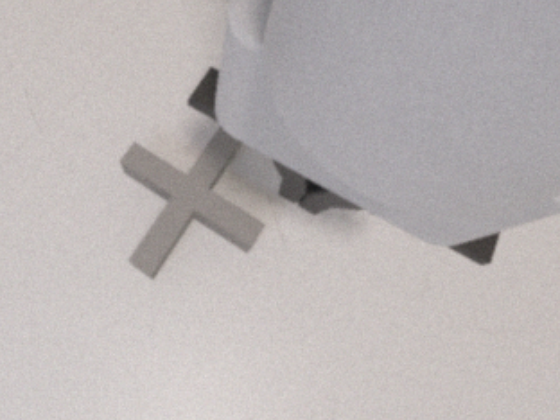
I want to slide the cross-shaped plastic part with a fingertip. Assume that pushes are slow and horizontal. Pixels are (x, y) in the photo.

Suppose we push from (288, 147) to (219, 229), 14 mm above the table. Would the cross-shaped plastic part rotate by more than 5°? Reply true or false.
true
